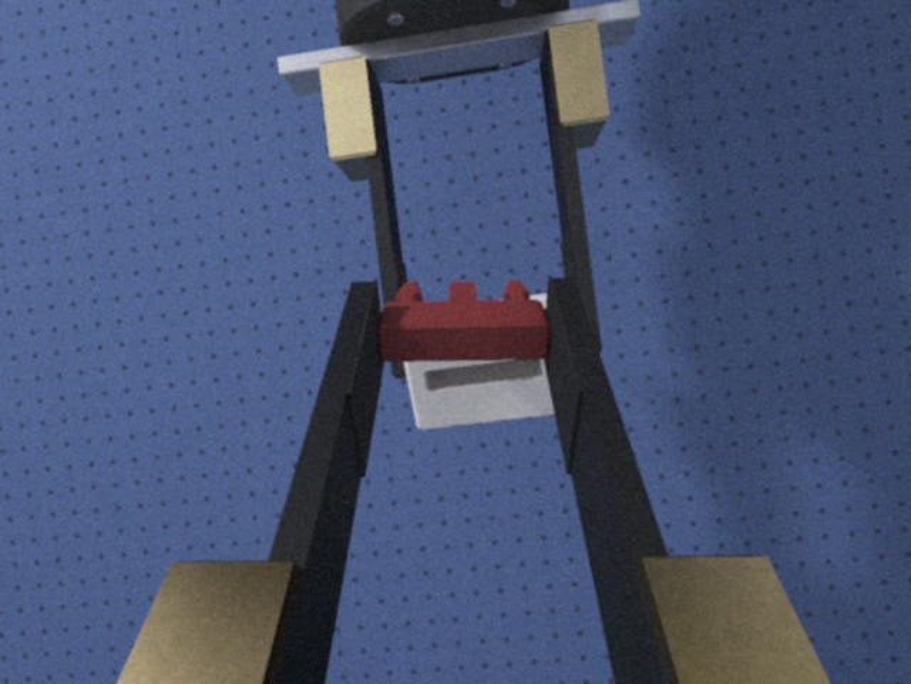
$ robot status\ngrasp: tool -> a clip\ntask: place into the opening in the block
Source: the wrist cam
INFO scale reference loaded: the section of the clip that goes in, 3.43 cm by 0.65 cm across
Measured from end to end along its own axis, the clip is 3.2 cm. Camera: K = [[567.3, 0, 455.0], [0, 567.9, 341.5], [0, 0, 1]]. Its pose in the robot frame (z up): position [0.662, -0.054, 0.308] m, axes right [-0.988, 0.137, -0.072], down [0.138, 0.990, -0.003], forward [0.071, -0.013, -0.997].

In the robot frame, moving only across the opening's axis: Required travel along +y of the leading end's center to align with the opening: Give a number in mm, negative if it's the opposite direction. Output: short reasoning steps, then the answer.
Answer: Move right ≈ 4.5 mm, along [-1.00, 0.08, -0.04]
Move farther from the camera ≈ 27.8 mm, along [0.09, 0.90, -0.43]
y: 4.5 × 0.08 + 27.8 × 0.9 = 25.4 mm
So: 25.4
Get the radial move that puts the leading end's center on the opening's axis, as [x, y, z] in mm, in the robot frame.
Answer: [-1.9, 25.4, -12.1]
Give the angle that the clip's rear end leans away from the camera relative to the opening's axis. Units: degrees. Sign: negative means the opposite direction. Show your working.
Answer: If it were straight, the clip would be seen about 20° from end-on
It's seen about 20° from end-on
Its rear end leans 20 - 20 = 0°
So: 0
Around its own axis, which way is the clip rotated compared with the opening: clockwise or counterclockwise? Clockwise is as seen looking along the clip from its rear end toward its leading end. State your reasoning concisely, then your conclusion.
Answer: Across its leading end, its midline runs from (405, 293) to (520, 291)
Matched to the opening, that would run from (406, 300) to (519, 285)
So it's rolled about 7° clockwise
So: Clockwise
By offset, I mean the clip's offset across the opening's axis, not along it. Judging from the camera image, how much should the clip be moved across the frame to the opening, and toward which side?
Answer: 4.5 mm toward the right
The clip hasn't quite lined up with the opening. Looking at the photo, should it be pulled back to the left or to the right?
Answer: It should be pulled back to the right.
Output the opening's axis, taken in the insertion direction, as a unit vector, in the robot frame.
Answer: [0.00, -0.43, -0.90]
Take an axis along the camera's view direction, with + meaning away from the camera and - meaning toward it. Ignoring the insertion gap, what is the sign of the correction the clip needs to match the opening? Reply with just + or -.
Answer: +
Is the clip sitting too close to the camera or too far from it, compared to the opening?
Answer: Too close
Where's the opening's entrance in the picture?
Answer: (483, 374)
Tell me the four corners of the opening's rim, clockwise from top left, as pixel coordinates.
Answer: (423, 371), (541, 356), (542, 378), (427, 392)
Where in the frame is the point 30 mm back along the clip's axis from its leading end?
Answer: (463, 339)
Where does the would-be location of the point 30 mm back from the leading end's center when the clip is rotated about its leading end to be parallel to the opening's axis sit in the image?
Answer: (463, 339)
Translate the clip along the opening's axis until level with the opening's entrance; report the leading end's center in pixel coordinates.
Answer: (462, 286)
